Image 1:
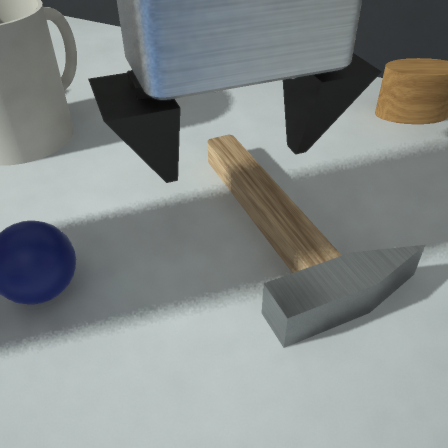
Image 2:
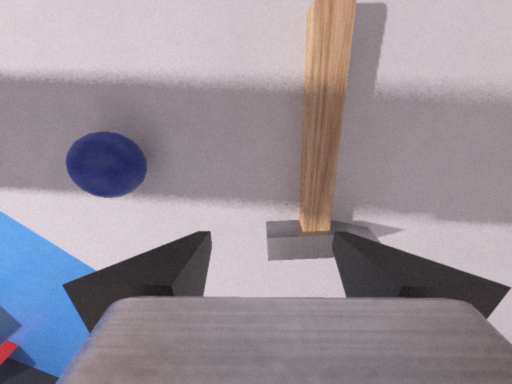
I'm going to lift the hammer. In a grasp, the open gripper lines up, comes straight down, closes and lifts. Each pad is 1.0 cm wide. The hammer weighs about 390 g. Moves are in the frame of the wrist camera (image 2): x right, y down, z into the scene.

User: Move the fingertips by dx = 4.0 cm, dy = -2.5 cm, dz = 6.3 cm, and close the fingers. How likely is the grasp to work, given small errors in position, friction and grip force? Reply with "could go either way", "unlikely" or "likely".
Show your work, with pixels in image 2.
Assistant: Open fingertips: [276, 190] and [353, 191]
Their height above the table: 0.7 cm
Way in: clear.
The fingers overlap it by 1.2 cm from their tips.
Width at the pads: 2.2 cm
Once gripped, the pads press on it head-on.
Weight: about 390 g
Center of mass: [310, 230], 3.6 cm horizontally from the middle of where it's gripped
The pads can hold that.
Answer: likely

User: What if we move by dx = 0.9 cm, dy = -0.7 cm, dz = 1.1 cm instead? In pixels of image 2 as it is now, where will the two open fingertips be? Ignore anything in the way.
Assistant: [231, 221] and [341, 222]

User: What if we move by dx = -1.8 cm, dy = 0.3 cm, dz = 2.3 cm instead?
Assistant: [191, 234] and [291, 235]

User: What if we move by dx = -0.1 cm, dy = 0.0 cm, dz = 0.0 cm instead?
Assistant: [210, 238] and [331, 239]

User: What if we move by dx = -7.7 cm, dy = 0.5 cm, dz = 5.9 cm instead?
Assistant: [132, 228] and [210, 229]
